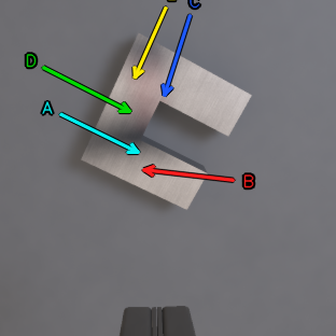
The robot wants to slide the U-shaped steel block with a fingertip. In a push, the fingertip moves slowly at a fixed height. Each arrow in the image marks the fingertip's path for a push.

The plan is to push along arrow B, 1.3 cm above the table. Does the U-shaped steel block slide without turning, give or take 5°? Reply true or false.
false
